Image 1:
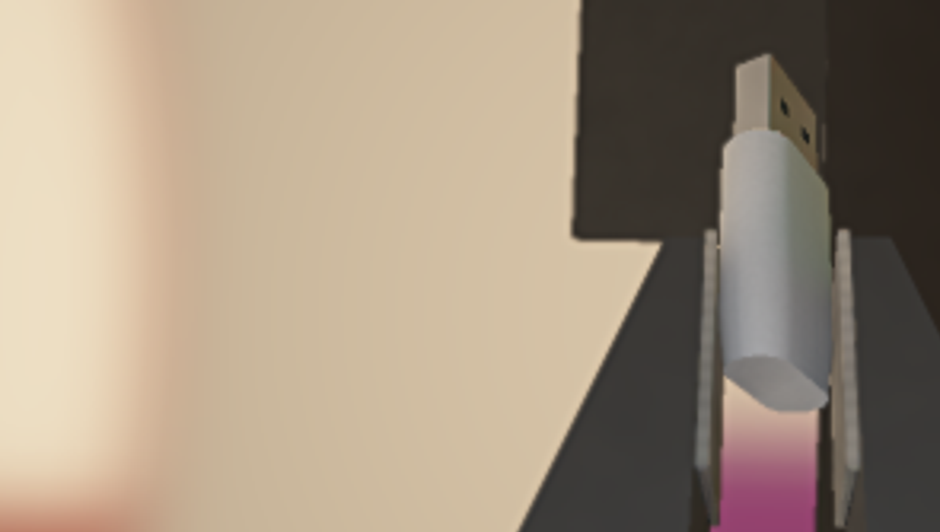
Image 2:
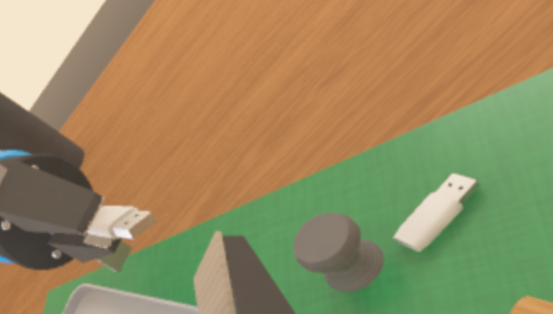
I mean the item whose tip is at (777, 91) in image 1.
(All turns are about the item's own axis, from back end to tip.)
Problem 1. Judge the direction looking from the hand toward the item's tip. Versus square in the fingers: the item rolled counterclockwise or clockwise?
Counterclockwise
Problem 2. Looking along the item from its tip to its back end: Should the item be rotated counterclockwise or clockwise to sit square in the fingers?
Counterclockwise
